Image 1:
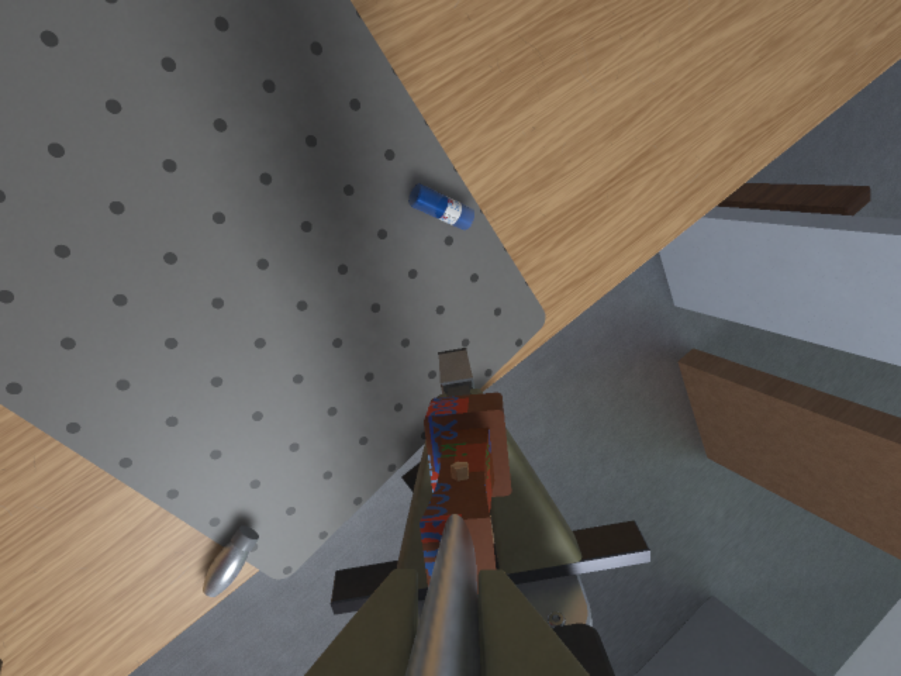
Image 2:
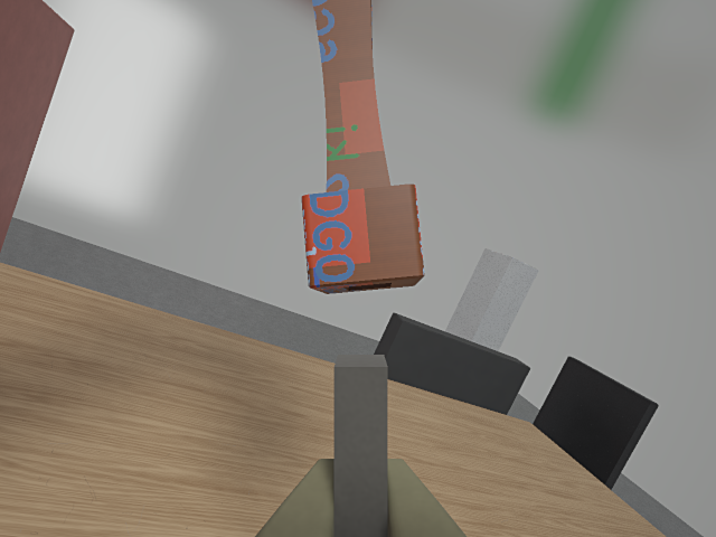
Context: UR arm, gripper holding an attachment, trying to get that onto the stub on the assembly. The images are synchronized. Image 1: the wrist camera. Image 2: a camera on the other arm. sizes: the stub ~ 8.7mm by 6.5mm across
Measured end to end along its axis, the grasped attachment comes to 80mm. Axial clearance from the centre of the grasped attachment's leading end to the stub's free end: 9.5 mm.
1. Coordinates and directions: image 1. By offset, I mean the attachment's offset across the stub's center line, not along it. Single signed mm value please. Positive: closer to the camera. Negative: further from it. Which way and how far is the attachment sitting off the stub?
8.9
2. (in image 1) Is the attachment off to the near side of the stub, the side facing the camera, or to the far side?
near
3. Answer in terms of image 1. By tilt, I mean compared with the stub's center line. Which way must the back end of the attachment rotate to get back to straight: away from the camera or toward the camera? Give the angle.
Away from the camera, 5°
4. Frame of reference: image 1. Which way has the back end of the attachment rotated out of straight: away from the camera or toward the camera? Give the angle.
Toward the camera, 5°
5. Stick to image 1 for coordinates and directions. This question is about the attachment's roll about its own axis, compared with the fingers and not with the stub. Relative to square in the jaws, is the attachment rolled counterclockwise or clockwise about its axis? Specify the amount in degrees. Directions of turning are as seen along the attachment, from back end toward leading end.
Counterclockwise, 7°
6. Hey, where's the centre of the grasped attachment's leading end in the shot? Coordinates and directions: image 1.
(469, 433)
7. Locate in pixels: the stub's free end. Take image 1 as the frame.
(467, 452)
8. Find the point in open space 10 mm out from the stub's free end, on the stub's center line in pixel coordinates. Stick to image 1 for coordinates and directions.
(471, 472)
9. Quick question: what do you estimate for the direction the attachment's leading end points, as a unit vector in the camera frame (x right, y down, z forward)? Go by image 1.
[0.06, -0.21, 0.98]
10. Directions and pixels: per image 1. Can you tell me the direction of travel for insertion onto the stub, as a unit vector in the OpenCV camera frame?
[-0.04, -0.28, 0.96]
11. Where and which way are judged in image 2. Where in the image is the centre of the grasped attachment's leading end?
(368, 287)
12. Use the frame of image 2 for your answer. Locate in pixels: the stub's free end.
(360, 360)
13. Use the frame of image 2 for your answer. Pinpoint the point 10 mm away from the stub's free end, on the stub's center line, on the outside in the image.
(360, 284)
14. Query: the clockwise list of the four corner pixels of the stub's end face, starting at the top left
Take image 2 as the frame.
(337, 354), (383, 354), (387, 366), (334, 366)
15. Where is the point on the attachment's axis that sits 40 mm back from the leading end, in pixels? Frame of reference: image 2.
(345, 37)
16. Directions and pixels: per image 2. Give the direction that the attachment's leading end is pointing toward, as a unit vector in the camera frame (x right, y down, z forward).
[0.09, 0.99, -0.08]
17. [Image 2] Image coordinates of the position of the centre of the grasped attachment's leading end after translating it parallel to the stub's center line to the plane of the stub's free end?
(368, 349)
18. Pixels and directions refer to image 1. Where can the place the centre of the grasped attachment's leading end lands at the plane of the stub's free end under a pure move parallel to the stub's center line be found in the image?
(467, 417)
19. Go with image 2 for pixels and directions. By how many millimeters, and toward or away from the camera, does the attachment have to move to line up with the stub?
8.9 mm toward the camera.
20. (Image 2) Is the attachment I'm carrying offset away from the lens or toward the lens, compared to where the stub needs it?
It's offset away from the lens.
